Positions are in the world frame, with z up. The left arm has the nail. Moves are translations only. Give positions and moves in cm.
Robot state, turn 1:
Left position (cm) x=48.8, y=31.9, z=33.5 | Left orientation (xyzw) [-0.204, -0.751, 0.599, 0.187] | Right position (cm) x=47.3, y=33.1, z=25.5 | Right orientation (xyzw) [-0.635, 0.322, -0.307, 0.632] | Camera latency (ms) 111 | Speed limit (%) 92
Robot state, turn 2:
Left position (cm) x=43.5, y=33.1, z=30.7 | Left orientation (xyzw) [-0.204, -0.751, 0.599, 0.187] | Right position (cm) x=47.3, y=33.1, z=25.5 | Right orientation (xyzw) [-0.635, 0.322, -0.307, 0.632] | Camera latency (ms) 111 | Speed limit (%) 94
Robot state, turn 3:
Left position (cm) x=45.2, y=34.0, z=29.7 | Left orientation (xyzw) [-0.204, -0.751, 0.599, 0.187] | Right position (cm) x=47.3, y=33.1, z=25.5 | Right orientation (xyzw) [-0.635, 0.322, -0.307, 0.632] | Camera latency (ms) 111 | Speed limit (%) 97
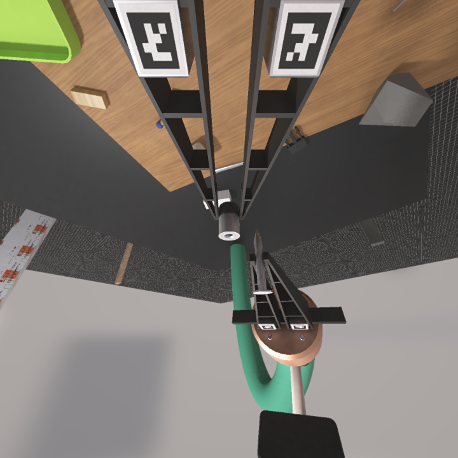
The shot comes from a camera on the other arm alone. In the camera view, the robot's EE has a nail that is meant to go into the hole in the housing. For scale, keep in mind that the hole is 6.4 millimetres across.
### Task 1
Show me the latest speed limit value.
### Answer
97%
